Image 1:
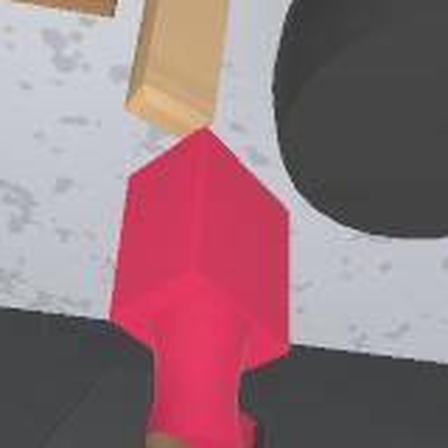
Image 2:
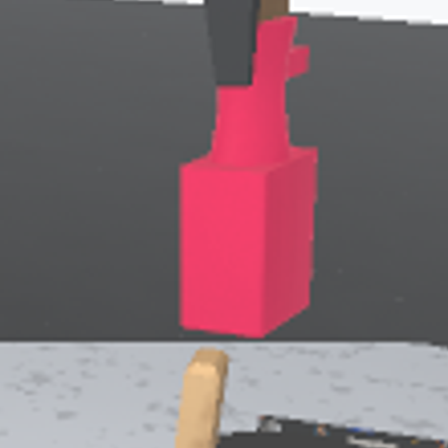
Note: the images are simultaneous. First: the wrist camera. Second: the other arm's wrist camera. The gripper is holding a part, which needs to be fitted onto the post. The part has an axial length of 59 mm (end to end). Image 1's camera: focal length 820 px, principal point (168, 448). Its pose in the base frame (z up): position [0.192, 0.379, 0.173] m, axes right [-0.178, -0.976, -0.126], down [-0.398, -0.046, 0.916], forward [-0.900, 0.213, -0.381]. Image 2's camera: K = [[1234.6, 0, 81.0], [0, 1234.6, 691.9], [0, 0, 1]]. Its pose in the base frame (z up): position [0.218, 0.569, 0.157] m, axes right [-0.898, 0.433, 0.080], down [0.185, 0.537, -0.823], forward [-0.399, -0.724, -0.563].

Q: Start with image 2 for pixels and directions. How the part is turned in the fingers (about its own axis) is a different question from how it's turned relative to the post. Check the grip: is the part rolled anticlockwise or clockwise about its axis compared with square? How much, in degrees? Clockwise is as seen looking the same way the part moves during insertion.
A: clockwise, 18°

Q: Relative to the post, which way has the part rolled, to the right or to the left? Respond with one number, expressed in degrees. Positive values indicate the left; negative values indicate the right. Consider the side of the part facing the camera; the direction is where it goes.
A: 18

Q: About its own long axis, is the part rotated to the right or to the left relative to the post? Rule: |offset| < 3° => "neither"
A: left

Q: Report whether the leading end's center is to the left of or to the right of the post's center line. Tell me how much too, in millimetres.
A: right, 5.1 mm

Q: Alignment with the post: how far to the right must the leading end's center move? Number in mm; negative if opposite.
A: -5.1

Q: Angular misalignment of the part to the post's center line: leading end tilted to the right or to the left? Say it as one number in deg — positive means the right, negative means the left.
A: 7

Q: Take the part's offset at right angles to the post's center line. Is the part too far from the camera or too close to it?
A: Too far from the camera, by 9.4 mm.

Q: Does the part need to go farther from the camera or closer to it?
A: Closer to the camera, by 9.4 mm.
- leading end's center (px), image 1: (210, 195)
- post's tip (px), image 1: (167, 122)
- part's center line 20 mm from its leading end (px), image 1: (202, 306)
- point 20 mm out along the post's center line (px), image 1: (147, 245)
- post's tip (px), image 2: (208, 356)
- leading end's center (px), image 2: (246, 316)
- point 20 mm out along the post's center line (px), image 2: (226, 228)
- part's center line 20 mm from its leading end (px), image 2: (249, 188)
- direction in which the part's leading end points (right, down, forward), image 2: [0.05, 0.83, 0.55]
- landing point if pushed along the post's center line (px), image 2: (242, 341)
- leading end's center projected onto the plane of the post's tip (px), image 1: (213, 171)

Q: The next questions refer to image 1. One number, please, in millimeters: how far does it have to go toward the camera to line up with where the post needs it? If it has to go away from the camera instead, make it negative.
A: +7.9 mm

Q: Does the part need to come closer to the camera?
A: Yes.
